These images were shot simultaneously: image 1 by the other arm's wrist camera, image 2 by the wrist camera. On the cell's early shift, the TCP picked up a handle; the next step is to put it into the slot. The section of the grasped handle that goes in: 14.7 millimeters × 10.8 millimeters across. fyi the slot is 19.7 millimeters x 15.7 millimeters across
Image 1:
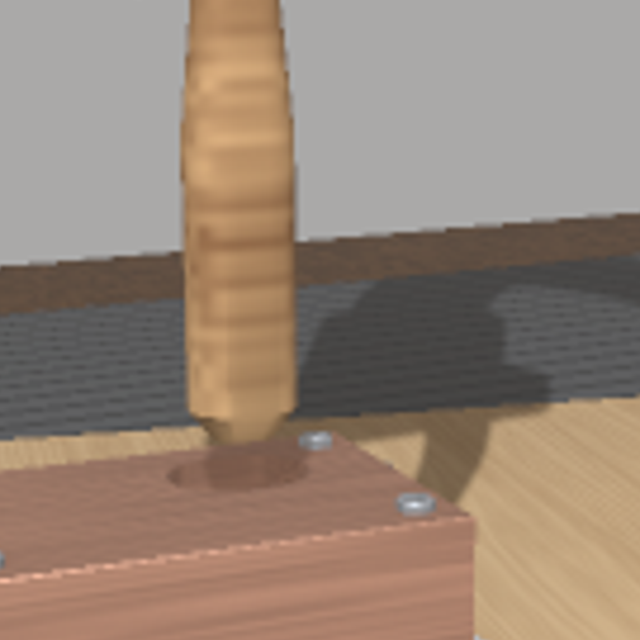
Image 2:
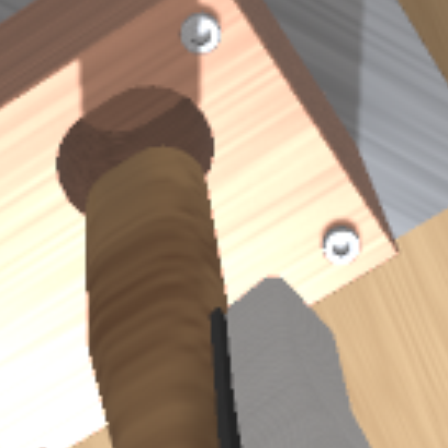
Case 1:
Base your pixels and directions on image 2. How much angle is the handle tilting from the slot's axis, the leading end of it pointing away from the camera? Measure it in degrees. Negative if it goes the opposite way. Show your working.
If it were straight, the handle would be seen about 21° from end-on
It's seen about 21° from end-on
Its back end leans 21 - 21 = 0°
=> 0
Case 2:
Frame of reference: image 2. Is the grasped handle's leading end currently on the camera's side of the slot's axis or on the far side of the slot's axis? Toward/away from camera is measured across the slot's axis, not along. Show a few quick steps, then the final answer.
Image 2: leading end at (145, 186), slot at (135, 157)
Image 1: leading end at (243, 435), slot at (238, 472)
Let g be the gap along the axis, d the offset away from image 2's camera, and s the offset to the right in image 2
s ≈ 0.9 mm
In image 2 it looks 3.6 mm out along the axis: 0.34 g + 0.94 d - 0.01 s = 3.6
In image 1 it looks 4.9 mm out along the axis: 0.96 g - 0.28 d - 0.04 s = 4.9
Solving: g = 5.7 mm, d = 1.8 mm
=> Far side
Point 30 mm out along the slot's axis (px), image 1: (234, 252)
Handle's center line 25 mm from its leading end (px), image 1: (239, 249)
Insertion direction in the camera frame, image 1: [0.02, 0.96, 0.27]
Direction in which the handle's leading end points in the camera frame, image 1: [0.02, 0.96, 0.27]
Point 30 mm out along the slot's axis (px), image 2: (142, 254)
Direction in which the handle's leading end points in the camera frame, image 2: [-0.04, -0.45, 0.89]
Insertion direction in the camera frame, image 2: [-0.04, -0.45, 0.89]
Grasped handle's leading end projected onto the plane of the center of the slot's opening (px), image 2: (144, 170)
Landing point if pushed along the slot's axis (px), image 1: (243, 476)
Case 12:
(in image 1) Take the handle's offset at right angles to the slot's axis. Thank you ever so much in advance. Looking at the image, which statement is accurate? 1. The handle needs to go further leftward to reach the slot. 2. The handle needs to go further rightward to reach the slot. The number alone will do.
1
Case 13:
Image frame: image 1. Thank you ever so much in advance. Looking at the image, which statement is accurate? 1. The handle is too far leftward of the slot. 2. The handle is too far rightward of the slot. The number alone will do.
2
